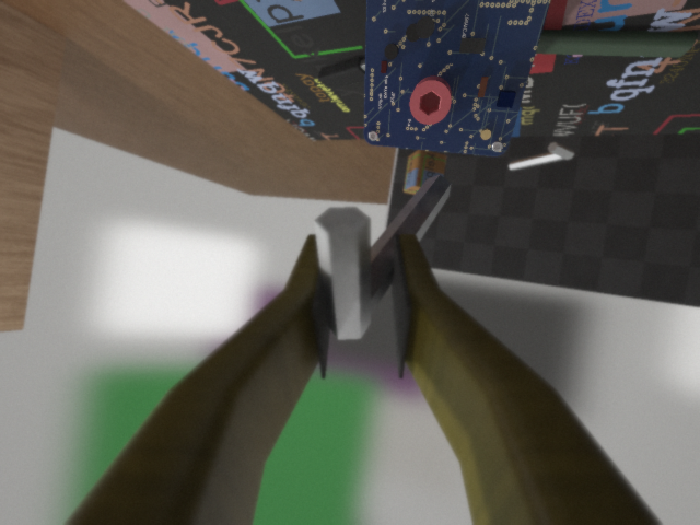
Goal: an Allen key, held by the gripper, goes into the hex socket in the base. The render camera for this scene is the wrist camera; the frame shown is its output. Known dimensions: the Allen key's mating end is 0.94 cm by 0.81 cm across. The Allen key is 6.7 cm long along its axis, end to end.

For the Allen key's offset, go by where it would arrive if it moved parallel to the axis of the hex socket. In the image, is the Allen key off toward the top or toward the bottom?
Bottom
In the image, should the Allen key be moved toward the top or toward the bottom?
Top
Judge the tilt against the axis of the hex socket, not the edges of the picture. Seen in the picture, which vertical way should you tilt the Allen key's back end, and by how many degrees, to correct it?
Up, 2.1°
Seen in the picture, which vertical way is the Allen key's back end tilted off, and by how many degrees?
Down, 2.1°
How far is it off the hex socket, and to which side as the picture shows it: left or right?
8.2 mm to the right
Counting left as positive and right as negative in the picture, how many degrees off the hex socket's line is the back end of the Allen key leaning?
14.7°
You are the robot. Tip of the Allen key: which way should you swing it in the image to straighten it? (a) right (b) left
b
